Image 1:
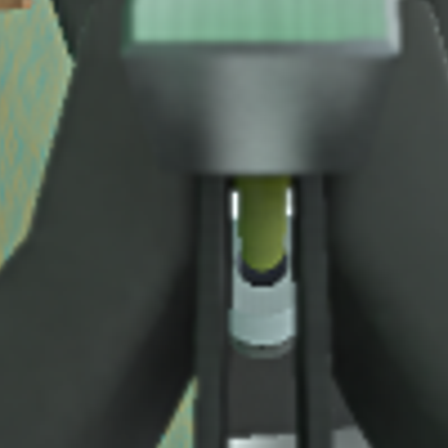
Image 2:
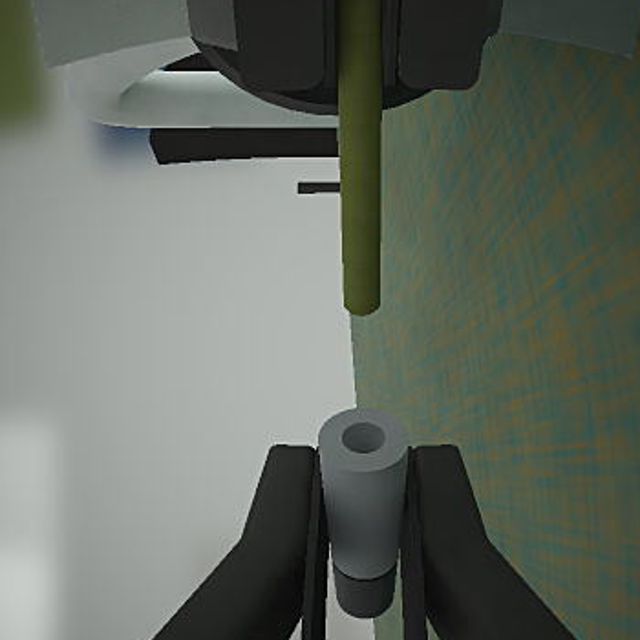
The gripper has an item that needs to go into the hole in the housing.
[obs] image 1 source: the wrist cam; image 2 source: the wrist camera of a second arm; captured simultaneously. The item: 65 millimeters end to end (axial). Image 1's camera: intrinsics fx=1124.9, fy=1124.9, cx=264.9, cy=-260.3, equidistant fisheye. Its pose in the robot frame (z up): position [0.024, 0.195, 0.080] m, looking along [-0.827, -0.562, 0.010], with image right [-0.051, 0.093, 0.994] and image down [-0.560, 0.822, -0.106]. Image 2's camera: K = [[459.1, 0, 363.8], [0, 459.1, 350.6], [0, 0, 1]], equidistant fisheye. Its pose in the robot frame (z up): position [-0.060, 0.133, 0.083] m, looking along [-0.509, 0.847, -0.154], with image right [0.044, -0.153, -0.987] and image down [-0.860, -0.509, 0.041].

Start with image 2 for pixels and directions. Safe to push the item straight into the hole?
No. Shift the item 2.3 mm to the near side. Then guide it straight in.
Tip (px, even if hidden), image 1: [261, 250]
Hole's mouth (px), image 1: [262, 262]
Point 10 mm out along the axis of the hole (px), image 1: [262, 243]
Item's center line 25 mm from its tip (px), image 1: [261, 183]
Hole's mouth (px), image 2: [363, 437]
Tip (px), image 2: [361, 310]
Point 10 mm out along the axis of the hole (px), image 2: [363, 377]
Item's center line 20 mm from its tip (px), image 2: [360, 130]
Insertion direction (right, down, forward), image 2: [0.01, 0.83, 0.56]
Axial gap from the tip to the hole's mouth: 17.9 mm
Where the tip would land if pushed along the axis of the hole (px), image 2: [363, 425]
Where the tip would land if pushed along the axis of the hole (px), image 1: [262, 282]

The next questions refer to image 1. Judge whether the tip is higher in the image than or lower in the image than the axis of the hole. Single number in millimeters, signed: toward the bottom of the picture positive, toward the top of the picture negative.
2.3

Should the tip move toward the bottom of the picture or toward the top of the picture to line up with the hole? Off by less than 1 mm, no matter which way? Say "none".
Up
